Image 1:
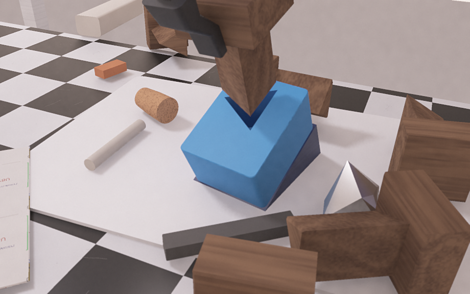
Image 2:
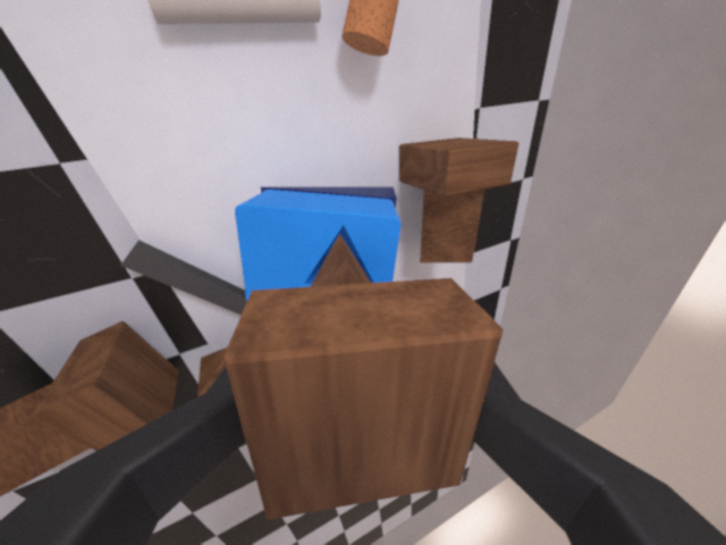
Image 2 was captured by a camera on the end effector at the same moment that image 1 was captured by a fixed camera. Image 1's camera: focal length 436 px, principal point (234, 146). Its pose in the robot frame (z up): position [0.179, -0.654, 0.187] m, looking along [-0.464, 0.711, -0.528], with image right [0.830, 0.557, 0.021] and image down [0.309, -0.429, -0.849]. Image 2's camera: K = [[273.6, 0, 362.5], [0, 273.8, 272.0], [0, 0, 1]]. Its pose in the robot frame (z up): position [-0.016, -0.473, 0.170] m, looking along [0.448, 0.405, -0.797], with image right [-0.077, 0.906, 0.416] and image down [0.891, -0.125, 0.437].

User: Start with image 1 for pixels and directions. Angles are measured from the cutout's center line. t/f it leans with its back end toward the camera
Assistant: false
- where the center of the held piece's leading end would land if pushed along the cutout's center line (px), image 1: (252, 105)
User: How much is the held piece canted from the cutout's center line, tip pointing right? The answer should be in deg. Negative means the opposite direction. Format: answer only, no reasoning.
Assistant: -5
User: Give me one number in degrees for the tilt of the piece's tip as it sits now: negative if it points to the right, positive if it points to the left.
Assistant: +5°
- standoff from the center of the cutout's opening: 9 mm
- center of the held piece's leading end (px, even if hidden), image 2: (340, 277)
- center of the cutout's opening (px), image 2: (341, 267)
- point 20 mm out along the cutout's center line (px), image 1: (244, 84)
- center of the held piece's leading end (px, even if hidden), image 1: (249, 96)
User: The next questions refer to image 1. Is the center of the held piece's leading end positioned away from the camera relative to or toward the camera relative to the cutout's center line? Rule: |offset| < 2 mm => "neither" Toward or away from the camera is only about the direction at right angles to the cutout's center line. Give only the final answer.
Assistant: neither
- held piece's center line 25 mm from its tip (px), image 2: (346, 305)
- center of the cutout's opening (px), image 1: (250, 105)
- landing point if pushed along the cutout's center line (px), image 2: (342, 269)
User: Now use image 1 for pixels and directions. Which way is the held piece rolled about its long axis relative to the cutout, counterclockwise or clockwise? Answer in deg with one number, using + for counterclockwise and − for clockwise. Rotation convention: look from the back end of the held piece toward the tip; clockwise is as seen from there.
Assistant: 4
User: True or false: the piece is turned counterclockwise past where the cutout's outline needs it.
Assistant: True
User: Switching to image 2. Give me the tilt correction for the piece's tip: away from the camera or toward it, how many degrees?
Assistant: Toward the camera, 3°
